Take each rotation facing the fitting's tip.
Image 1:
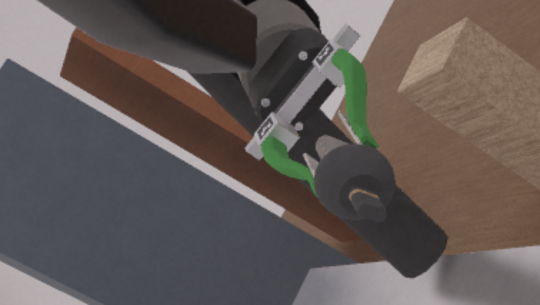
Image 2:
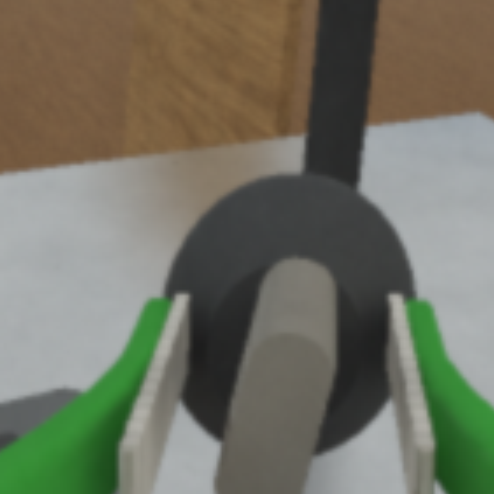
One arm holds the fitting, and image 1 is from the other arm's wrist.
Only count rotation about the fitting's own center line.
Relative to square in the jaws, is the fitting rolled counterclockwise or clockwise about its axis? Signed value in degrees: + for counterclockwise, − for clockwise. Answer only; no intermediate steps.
14
